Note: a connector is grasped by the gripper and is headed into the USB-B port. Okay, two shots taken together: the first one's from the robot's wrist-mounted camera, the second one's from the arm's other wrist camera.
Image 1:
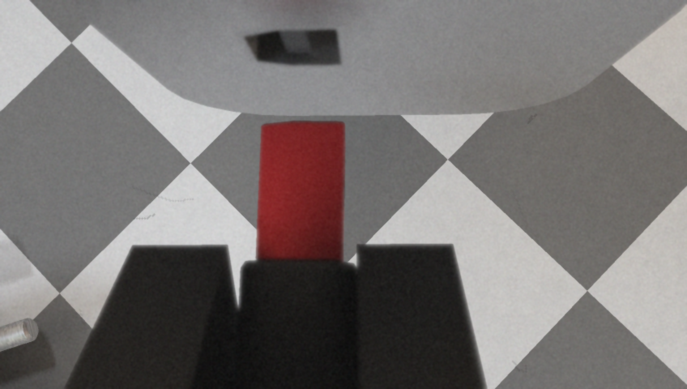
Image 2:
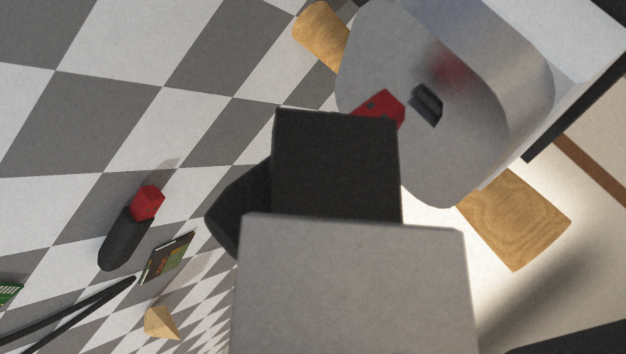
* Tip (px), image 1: [305, 132]
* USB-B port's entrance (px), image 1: [294, 48]
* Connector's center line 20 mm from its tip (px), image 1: [298, 356]
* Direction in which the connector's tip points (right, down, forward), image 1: [0.02, -0.99, 0.16]
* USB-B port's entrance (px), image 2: [426, 104]
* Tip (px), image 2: [390, 107]
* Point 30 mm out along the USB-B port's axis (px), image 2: [317, 181]
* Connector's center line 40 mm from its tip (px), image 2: [238, 224]
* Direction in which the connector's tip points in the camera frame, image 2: [0.71, -0.56, 0.43]
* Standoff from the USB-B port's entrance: 6.5 mm
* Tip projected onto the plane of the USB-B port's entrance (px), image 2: [411, 92]
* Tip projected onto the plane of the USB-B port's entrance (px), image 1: [306, 64]
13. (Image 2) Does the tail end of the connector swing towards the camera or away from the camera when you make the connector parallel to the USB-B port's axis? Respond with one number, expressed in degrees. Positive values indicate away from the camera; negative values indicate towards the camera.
2
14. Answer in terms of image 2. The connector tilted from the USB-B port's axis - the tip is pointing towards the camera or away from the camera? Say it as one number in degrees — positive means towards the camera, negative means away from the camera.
-2
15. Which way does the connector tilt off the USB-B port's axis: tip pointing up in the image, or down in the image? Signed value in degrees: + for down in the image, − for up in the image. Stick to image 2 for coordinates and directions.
-3
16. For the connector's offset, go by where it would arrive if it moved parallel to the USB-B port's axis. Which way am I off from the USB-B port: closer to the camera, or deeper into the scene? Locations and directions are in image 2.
Deeper into the scene.
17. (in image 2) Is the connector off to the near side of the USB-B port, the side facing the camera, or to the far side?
far
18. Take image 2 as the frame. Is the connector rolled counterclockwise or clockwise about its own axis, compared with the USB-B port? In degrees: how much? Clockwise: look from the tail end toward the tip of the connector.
Clockwise, 2°
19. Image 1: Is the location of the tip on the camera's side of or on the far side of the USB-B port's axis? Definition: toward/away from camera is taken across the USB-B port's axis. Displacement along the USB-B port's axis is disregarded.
Far side
